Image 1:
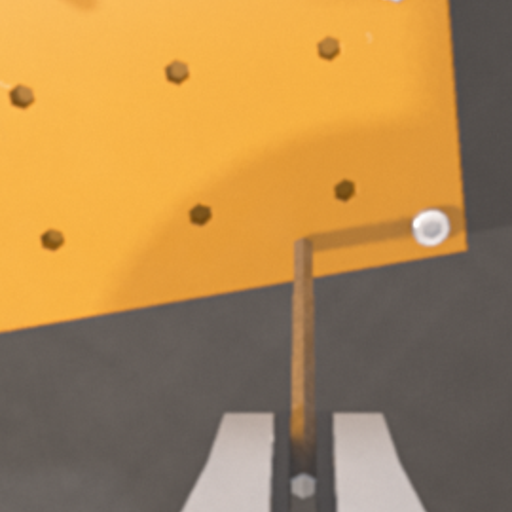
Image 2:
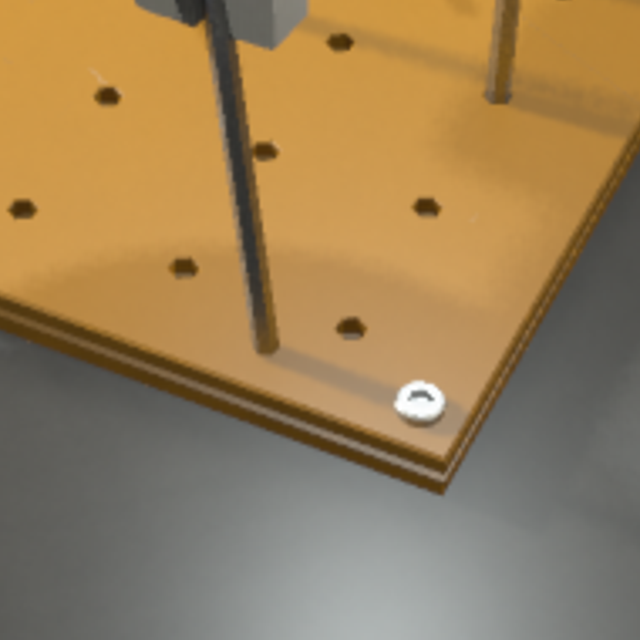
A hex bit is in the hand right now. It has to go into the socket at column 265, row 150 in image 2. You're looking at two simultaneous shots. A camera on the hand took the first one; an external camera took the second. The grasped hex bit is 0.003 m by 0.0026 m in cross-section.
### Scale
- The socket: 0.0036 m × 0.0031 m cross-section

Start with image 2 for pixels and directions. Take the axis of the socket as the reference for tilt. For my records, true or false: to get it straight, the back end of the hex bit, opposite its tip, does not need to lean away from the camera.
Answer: True
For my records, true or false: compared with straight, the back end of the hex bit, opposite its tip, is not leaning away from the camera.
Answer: False
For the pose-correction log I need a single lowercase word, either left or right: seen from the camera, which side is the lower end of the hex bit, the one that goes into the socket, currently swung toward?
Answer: right
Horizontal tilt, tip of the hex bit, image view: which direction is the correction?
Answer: Left
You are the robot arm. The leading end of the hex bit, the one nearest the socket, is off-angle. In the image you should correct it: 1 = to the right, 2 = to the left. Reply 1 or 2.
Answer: 2
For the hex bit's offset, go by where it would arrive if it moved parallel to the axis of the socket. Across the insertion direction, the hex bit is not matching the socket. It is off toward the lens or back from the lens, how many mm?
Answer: Toward the lens, 32 mm.
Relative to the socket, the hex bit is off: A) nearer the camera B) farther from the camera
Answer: A
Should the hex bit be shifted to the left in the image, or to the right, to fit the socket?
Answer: It should be shifted to the left.
